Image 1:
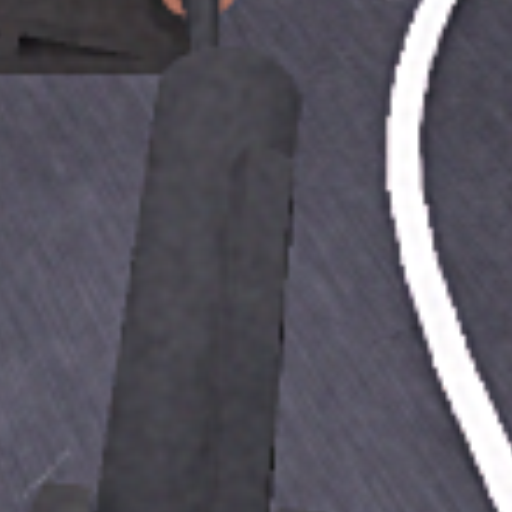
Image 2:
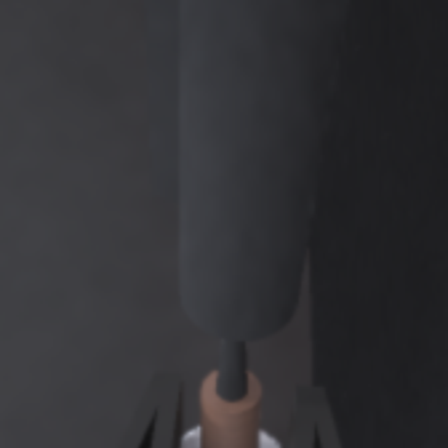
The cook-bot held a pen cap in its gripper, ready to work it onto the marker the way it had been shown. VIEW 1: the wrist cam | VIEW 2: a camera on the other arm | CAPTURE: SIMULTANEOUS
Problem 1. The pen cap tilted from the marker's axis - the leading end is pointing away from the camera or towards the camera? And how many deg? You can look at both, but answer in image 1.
Away, 1 deg
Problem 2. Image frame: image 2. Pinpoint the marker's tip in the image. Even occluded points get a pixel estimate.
[234, 328]
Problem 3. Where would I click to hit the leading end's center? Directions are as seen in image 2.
[239, 294]
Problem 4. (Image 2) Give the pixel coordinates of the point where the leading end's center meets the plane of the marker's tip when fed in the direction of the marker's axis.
[238, 318]
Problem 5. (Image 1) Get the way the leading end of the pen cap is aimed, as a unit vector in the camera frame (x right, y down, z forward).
[0.10, -0.81, 0.58]
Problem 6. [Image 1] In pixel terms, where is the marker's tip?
[208, 64]
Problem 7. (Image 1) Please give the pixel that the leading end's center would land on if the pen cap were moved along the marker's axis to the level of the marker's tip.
[224, 69]
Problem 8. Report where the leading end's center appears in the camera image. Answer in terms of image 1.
[228, 98]
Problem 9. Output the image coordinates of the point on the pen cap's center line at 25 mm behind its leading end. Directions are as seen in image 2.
[258, 71]
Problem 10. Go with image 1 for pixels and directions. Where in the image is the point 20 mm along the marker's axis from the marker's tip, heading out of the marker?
[232, 271]
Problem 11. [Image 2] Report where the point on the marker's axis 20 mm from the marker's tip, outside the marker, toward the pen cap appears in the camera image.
[241, 143]
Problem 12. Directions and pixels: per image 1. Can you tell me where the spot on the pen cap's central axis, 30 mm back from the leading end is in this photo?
[191, 433]
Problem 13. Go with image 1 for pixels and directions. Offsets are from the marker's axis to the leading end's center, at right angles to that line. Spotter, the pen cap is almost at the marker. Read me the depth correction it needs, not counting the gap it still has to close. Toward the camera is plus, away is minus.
+0.7 mm
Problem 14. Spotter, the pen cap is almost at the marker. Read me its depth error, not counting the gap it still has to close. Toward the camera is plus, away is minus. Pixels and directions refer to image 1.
-0.7 mm
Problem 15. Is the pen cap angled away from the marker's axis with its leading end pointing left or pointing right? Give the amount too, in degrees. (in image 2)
Left, 1 deg
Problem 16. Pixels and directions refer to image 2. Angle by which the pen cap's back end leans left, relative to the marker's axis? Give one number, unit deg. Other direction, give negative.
-1
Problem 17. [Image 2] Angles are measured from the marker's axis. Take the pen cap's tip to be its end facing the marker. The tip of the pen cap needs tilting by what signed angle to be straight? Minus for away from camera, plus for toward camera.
+9°
